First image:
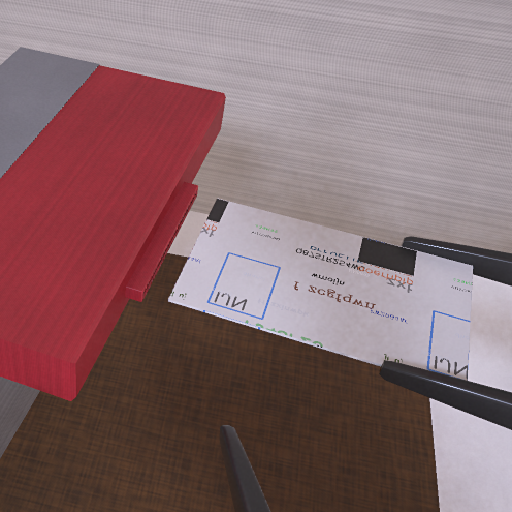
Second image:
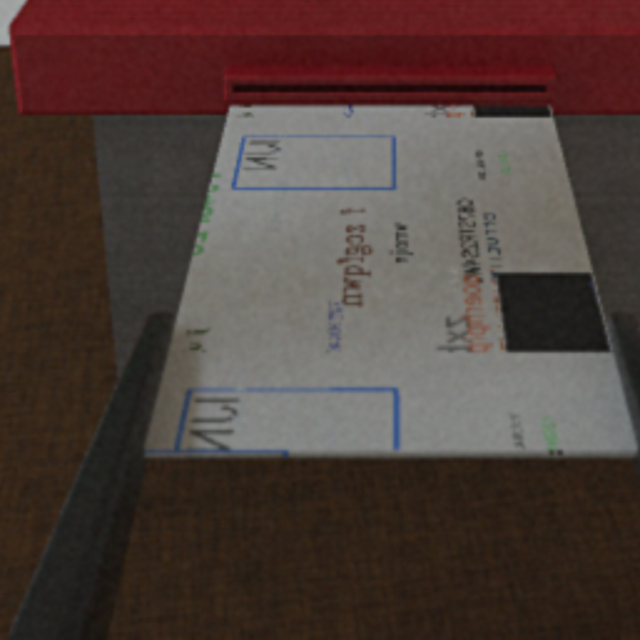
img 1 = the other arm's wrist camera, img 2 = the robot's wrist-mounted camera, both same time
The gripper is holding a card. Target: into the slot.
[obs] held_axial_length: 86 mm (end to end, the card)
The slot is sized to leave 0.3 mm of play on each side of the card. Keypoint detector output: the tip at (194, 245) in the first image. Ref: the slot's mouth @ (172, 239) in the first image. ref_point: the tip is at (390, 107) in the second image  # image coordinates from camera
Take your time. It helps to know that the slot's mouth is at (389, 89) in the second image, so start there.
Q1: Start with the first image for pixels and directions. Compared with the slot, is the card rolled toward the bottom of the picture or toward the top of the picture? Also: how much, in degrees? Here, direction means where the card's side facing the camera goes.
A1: 0 degrees
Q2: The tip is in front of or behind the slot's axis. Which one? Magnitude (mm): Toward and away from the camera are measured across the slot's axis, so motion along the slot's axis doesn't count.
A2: 0 mm
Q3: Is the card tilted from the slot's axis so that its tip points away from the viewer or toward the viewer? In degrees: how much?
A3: 0 degrees
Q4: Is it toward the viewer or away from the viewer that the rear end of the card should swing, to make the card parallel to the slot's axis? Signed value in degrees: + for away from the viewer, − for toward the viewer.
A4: 0
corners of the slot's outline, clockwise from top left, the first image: (196, 192), (195, 196), (145, 294), (145, 290)
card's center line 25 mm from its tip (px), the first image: (268, 266)
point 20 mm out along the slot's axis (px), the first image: (231, 256)
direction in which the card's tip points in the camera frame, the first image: [-0.93, -0.28, 0.25]
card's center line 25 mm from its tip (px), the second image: (390, 180)
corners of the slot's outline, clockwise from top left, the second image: (237, 85), (542, 85), (542, 93), (237, 93)
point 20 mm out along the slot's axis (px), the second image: (389, 142)
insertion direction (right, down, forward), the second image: [0.00, -0.39, 0.92]
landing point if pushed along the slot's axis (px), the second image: (390, 89)
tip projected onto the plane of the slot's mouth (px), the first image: (172, 239)
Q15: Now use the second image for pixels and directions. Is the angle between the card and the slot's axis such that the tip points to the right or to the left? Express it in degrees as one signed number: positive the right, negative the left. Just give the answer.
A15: 0
